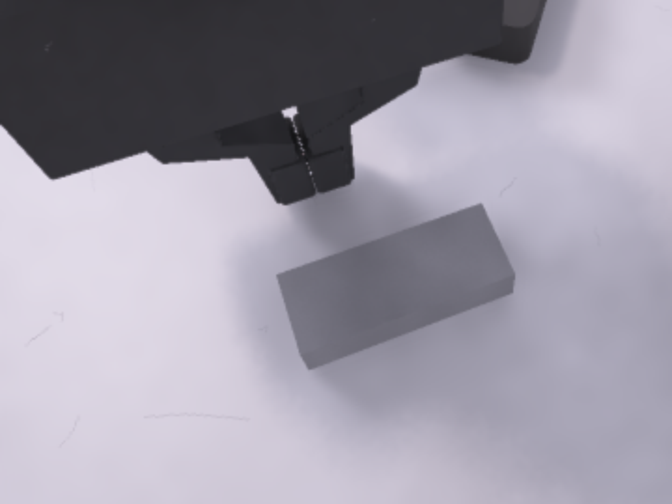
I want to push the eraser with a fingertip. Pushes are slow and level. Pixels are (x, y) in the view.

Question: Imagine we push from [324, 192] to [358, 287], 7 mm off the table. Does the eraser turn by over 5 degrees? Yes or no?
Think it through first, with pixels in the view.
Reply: In the view, it goes mostly down.
The center of mass is at [397, 284].
The push's line passes left of the center of mass.
Pushing down, left of the center of mass, turns it counterclockwise.
Answer: Yes
